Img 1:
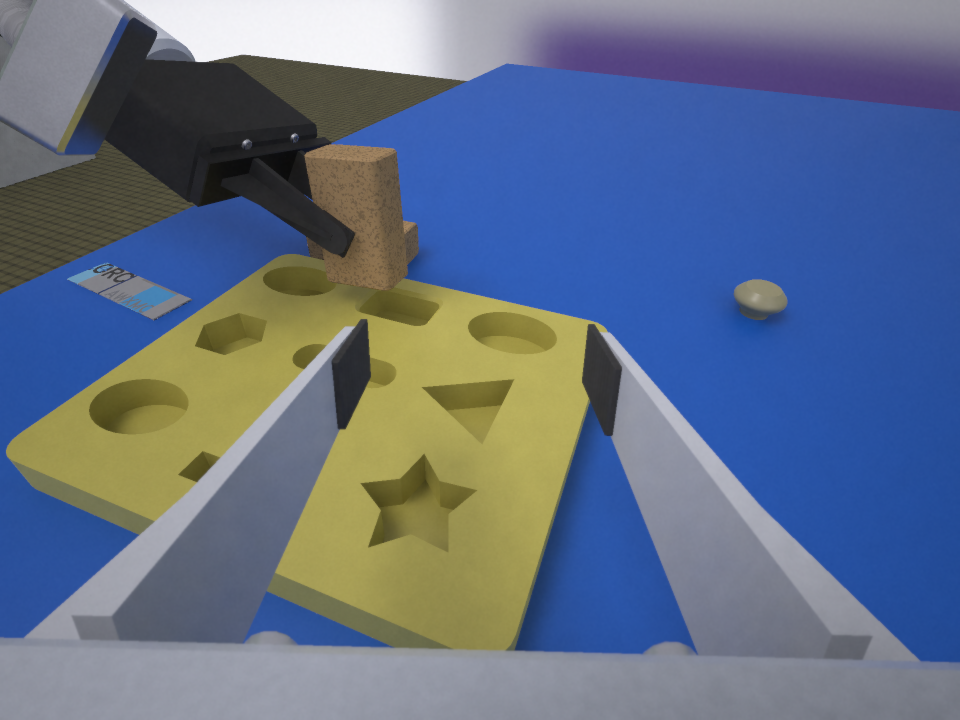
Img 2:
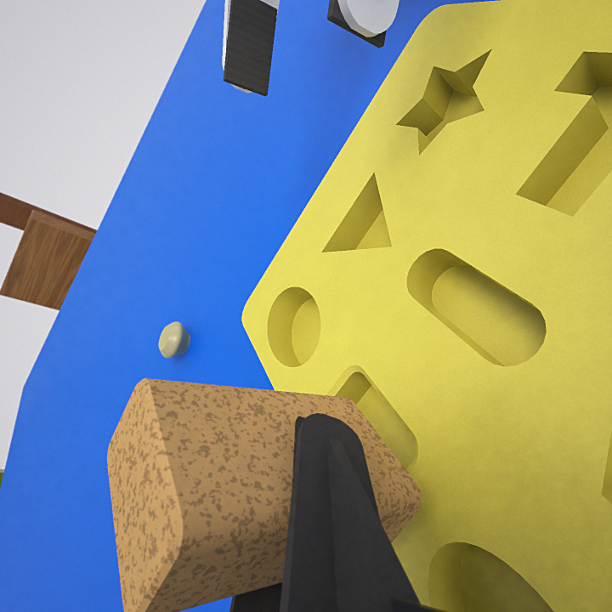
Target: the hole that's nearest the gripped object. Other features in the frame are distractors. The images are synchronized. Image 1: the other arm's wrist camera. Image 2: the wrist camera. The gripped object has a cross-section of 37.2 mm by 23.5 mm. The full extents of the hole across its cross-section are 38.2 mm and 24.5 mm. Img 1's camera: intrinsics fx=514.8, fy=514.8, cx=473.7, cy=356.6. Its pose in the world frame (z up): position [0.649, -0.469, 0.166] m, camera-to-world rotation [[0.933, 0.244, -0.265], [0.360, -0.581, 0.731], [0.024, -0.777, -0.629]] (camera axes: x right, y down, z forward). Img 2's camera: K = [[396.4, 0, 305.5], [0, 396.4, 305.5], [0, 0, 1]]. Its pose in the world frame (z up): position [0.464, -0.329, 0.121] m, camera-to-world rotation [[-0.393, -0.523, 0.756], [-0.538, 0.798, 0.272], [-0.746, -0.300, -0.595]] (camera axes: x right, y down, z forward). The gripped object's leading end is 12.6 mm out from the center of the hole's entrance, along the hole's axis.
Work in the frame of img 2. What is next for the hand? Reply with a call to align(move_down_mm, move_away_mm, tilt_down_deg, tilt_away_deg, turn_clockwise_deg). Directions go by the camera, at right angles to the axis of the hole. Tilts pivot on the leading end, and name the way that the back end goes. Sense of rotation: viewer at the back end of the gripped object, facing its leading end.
align(-11.0, 12.5, -5, 0, 1)

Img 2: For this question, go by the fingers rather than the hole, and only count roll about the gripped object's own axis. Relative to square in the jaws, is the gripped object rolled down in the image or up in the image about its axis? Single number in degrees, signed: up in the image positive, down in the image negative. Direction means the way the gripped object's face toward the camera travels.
0
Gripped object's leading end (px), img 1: (368, 277)
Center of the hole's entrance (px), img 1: (399, 304)
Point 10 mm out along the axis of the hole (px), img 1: (398, 288)
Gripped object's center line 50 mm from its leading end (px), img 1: (354, 178)
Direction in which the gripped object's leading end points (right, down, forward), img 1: [0.01, 0.83, 0.56]
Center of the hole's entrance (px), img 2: (360, 429)
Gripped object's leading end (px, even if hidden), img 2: (361, 468)
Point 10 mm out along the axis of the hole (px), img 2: (339, 426)
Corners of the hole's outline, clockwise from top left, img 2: (353, 365), (418, 450), (368, 506), (316, 414)
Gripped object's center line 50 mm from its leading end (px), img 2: (194, 480)
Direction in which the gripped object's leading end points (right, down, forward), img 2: [0.75, 0.21, 0.62]
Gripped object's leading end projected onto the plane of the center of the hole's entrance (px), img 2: (389, 471)
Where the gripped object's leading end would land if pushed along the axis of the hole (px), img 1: (370, 298)

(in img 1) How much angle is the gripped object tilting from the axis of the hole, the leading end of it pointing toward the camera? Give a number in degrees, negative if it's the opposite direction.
5

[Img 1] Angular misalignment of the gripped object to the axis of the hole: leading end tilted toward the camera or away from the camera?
Toward

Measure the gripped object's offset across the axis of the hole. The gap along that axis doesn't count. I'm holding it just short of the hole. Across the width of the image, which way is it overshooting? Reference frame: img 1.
To the left.

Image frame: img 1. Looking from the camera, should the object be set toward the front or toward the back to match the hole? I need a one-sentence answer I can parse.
It should be set toward the front.
